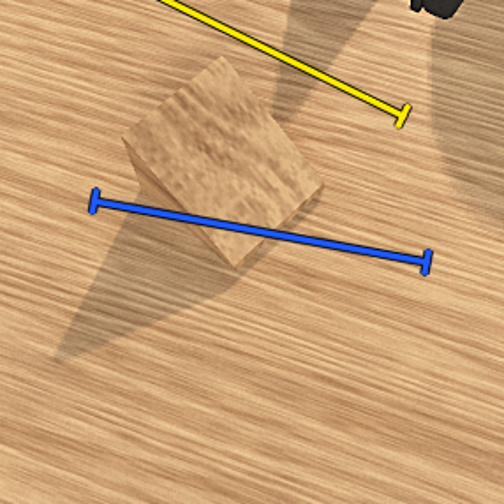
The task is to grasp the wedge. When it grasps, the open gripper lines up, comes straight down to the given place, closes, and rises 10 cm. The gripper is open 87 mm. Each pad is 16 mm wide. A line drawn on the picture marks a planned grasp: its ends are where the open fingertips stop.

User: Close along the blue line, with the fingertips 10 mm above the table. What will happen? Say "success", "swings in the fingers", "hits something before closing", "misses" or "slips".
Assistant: slips
